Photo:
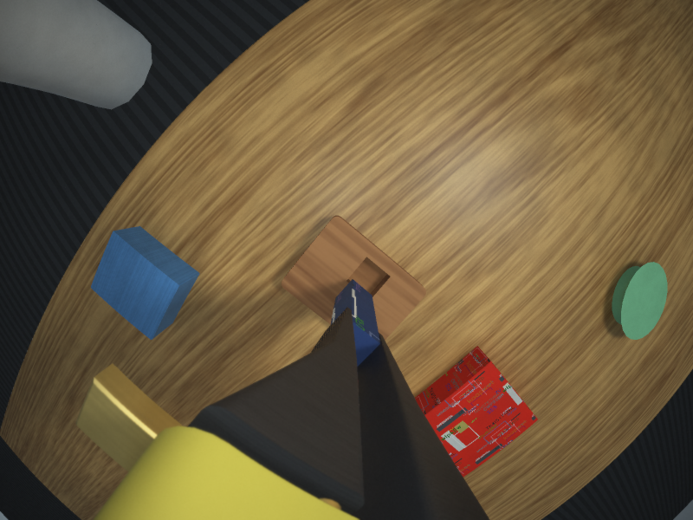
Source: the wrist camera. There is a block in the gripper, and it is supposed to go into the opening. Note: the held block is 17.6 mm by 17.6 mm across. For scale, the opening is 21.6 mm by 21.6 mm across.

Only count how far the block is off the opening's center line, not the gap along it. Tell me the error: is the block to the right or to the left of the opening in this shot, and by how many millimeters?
To the left, 12.5 millimeters
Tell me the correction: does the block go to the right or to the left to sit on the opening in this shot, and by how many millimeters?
To the right, 12.5 millimeters
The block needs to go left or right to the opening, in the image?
Right
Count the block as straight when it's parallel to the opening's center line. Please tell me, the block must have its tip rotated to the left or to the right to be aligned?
To the left.
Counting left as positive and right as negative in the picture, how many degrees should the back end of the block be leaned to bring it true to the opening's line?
-2°
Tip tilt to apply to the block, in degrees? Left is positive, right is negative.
+2°
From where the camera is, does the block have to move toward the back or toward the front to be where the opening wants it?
front
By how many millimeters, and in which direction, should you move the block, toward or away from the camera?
9.1 mm toward the camera
